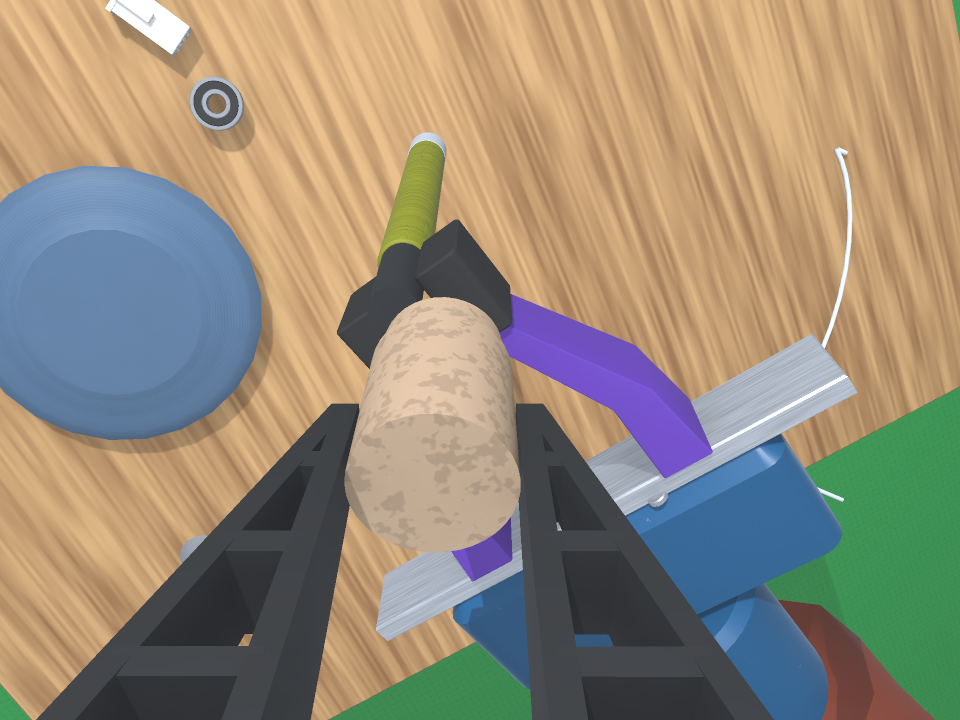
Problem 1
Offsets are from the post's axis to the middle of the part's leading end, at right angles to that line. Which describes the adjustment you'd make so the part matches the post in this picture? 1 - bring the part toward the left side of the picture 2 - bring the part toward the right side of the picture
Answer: 1
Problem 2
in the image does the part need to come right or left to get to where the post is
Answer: left
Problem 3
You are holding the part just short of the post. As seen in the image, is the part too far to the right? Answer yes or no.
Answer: Yes
